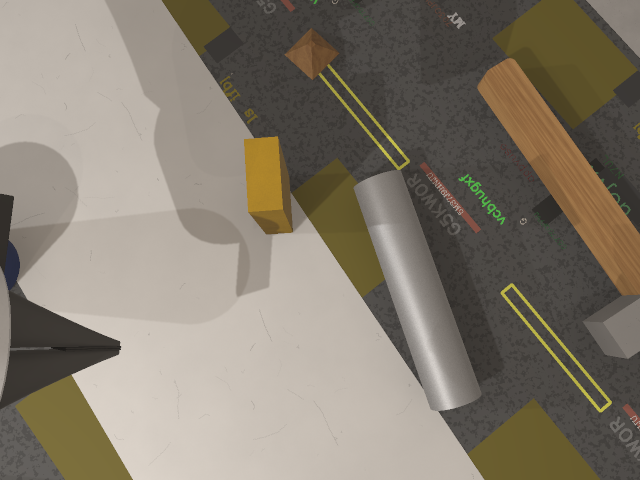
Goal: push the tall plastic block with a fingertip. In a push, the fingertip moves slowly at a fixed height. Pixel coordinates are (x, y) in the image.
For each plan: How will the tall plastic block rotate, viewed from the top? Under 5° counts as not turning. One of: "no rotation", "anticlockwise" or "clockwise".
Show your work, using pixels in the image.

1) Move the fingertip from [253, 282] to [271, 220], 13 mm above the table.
Center of mass: [271, 191]
The line of the push goes through the center of mass.
That leaves almost no lever to turn it.
Answer: no rotation
